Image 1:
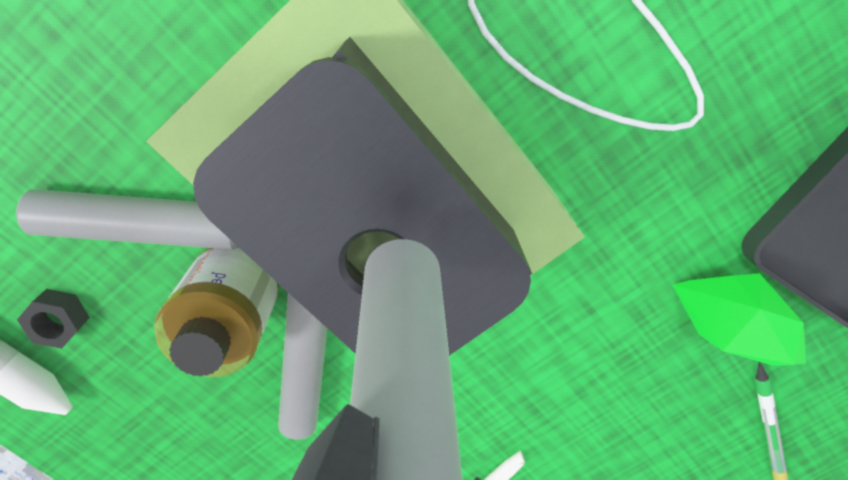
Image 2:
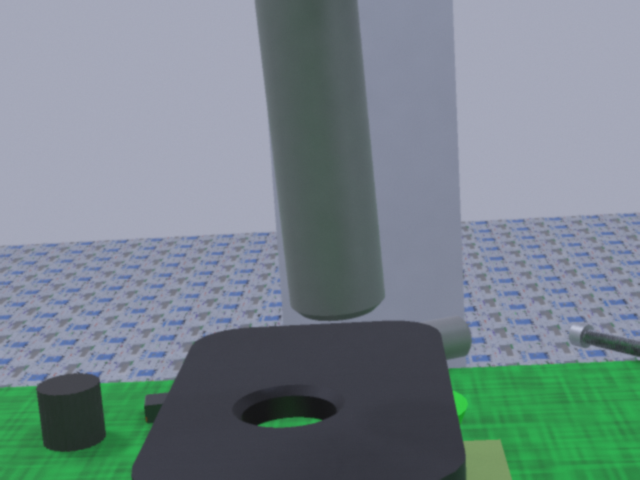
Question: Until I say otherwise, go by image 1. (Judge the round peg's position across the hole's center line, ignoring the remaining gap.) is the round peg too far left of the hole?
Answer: no
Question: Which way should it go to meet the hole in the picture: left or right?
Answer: Left
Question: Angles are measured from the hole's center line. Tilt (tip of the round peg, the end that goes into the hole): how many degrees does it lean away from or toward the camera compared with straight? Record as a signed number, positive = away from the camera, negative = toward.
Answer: -3°
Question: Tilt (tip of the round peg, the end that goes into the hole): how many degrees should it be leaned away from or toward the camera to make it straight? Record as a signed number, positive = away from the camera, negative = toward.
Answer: 3°
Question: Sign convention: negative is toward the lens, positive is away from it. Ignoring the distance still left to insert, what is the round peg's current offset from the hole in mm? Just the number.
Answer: -10.3
